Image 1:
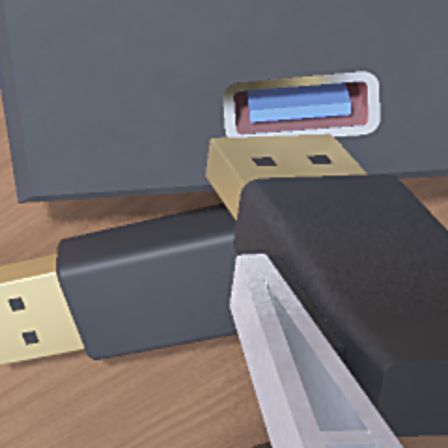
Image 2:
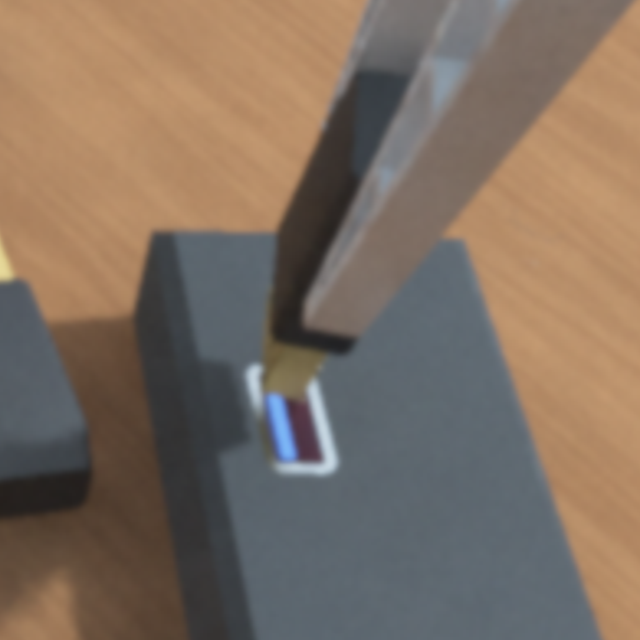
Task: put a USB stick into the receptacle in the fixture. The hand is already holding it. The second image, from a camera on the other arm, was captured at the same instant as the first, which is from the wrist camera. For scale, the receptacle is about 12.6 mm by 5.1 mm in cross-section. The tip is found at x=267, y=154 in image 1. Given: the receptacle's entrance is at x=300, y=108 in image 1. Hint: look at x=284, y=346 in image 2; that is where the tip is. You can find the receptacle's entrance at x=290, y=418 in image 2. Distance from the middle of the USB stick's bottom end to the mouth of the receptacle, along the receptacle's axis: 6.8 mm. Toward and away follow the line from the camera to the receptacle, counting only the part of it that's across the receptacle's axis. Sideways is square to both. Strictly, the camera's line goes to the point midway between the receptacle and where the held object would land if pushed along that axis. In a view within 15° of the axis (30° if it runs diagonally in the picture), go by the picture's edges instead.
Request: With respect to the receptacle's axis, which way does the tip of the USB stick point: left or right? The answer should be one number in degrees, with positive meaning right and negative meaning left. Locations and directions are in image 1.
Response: -15
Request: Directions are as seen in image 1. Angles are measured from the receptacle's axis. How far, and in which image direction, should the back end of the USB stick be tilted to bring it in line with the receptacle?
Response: 15° to the left
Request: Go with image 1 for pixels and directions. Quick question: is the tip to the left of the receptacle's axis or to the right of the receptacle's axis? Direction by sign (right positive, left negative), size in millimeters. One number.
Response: -3.8
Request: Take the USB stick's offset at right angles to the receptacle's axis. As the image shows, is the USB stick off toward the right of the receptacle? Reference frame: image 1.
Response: No
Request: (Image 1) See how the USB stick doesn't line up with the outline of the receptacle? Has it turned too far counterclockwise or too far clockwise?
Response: clockwise
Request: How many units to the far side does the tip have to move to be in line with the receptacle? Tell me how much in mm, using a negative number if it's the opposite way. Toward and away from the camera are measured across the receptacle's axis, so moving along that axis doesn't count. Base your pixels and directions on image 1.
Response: -1.0
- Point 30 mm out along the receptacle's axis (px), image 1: x=335, y=269
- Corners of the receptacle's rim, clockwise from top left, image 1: x=232, y=91, x=367, y=80, x=368, y=125, x=236, y=135
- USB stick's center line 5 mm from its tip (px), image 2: x=296, y=323
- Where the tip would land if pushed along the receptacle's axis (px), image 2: x=271, y=391
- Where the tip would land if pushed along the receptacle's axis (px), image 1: x=262, y=123
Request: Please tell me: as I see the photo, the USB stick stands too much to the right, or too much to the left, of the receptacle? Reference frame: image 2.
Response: Too much to the left
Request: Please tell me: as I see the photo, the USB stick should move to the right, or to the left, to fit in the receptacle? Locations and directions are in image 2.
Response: To the right
